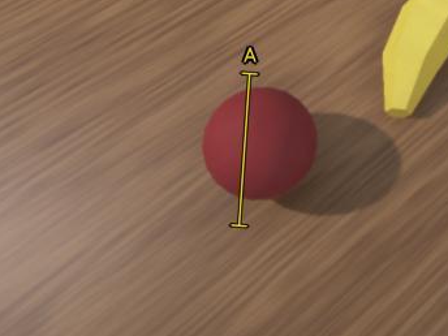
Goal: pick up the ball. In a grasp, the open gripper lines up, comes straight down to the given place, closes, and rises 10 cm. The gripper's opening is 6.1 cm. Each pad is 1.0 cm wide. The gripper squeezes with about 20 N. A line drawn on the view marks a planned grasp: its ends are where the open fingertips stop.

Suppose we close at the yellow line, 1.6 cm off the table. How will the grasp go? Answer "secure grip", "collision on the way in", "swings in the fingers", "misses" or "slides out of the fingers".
secure grip
